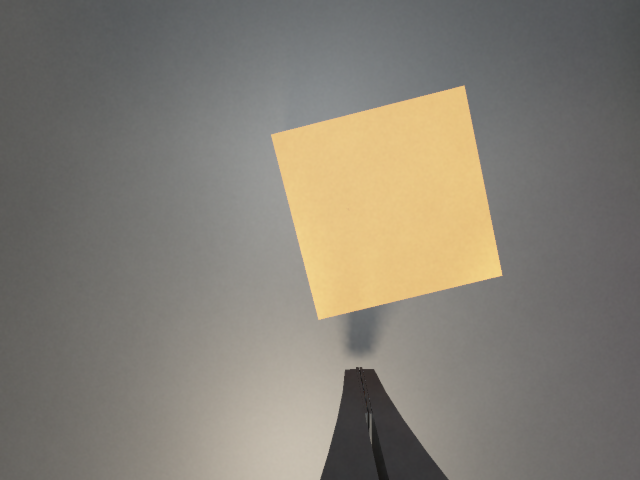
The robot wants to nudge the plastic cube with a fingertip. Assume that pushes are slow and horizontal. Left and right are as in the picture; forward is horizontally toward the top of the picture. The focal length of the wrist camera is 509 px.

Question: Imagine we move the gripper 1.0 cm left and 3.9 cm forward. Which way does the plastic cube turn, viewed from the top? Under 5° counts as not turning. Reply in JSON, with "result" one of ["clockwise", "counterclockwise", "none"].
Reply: {"result": "clockwise"}
